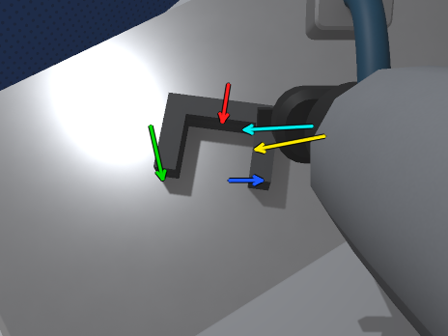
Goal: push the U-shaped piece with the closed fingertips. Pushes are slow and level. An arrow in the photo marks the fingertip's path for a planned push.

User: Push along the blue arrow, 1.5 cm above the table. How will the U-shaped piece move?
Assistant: It slides, and turns counterclockwise by about 10° (seen from above).
